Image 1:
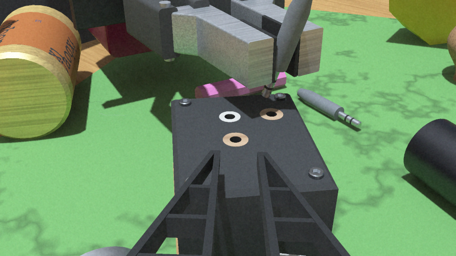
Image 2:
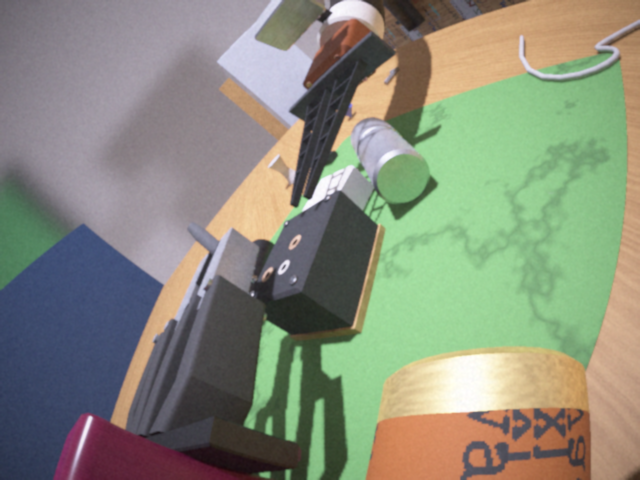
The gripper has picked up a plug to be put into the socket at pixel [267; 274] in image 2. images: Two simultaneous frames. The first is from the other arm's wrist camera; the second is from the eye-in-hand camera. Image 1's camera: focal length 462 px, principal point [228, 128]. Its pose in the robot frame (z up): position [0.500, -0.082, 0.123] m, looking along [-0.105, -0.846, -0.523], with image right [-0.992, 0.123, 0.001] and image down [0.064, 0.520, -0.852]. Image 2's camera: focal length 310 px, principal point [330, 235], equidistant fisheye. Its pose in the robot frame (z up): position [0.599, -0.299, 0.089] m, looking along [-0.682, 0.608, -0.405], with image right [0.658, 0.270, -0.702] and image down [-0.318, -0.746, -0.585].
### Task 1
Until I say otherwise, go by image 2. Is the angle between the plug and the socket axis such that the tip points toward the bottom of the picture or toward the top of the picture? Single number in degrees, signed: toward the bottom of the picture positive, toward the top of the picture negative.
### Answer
4

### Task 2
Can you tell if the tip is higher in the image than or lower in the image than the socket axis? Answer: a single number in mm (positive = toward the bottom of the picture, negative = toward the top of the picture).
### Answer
6

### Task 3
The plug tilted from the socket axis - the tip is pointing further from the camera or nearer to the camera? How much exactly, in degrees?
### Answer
Nearer, 17°

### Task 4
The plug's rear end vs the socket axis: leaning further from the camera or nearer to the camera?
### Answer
Further

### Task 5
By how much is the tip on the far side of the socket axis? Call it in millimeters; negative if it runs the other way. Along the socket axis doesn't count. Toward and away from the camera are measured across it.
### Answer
-4

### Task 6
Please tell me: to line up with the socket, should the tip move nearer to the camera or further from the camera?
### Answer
Further
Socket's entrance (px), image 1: [271, 114]
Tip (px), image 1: [265, 95]
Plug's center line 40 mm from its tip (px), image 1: [302, 1]
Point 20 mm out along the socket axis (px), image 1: [274, 64]
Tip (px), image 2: [256, 281]
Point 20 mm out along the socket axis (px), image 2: [236, 252]
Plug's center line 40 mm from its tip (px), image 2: [195, 230]
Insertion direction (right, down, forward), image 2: [0.70, 0.59, 0.41]
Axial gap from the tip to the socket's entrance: 4 mm
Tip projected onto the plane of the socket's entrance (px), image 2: [263, 285]
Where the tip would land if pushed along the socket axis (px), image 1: [264, 105]
